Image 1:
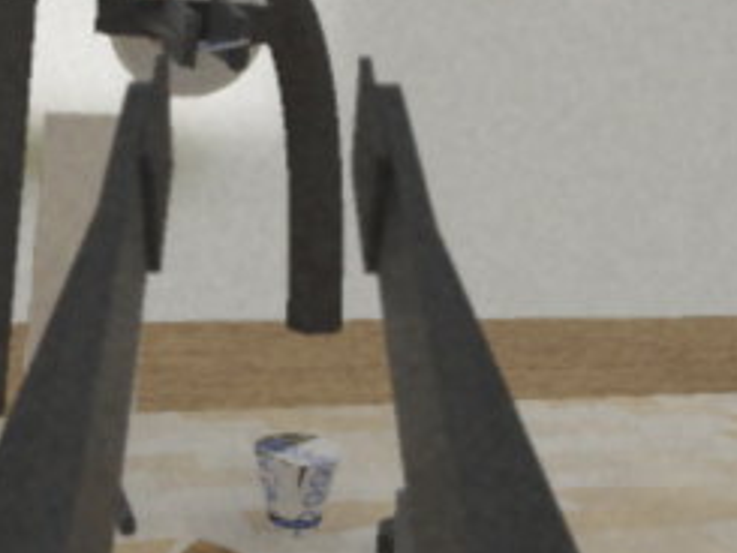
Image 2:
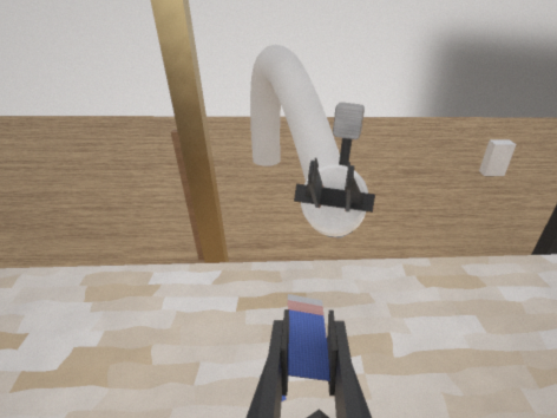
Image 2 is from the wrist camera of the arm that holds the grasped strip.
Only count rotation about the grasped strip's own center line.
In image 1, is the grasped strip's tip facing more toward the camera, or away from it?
toward
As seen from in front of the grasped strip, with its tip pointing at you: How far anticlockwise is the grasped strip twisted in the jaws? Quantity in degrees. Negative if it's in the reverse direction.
+15
